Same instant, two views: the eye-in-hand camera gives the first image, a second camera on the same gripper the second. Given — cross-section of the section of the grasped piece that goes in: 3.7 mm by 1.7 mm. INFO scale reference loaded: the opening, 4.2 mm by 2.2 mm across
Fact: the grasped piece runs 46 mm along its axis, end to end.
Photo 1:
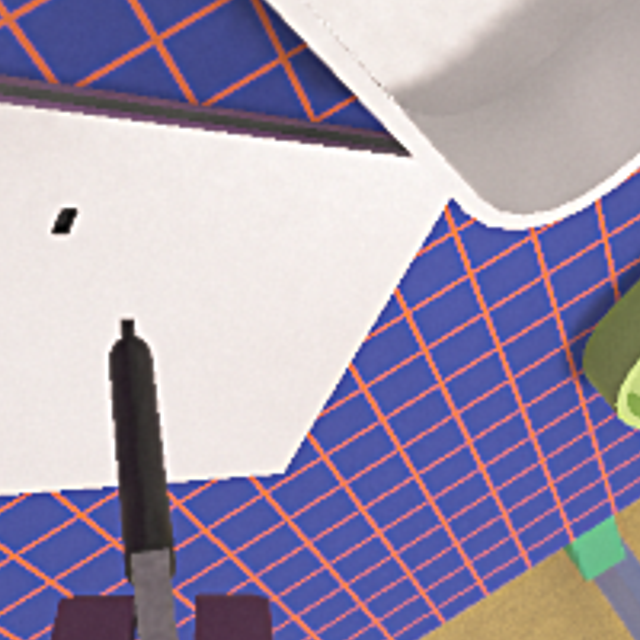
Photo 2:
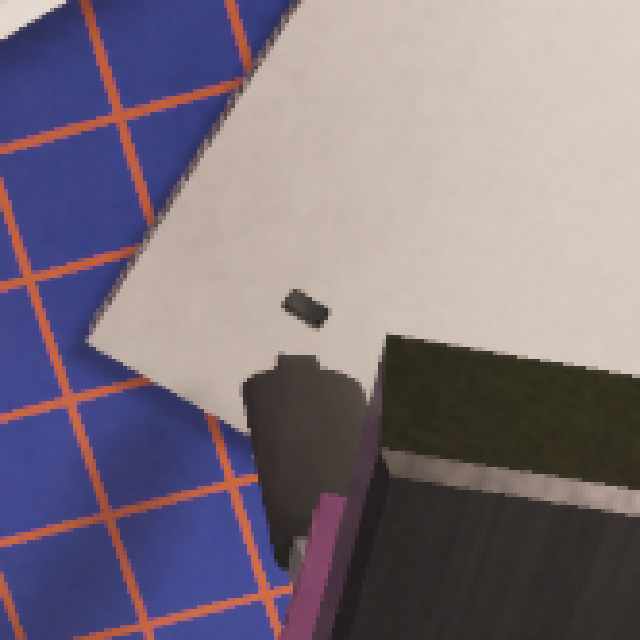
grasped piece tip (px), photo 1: (127, 327)
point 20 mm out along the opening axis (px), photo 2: (314, 379)
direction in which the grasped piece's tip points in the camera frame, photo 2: [-0.14, -0.53, 0.83]
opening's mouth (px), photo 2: (306, 309)
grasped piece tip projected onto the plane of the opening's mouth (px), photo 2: (288, 286)
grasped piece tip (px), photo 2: (295, 361)
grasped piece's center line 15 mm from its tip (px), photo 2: (320, 461)
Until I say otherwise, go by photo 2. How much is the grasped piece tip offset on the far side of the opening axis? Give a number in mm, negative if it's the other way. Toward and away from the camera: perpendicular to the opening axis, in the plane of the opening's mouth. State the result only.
-2.5
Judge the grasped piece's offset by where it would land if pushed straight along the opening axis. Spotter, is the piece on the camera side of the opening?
Yes
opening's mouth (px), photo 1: (64, 221)
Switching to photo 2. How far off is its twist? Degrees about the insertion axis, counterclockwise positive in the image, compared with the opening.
+25
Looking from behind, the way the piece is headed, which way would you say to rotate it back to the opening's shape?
Clockwise.
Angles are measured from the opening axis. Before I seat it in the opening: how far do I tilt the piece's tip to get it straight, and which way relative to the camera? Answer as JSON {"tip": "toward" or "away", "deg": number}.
{"tip": "away", "deg": 14}
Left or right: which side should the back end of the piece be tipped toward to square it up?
Left
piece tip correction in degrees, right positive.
4
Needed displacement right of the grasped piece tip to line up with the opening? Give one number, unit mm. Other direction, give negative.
+1.5
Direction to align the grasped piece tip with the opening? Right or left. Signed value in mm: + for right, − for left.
+1.5
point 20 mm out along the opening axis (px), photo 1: (106, 332)
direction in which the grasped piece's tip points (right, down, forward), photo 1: [-0.17, -0.69, 0.70]
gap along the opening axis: 21.8 mm
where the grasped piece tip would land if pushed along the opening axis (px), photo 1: (78, 206)
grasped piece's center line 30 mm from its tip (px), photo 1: (153, 596)
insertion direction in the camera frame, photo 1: [-0.38, -0.56, 0.74]
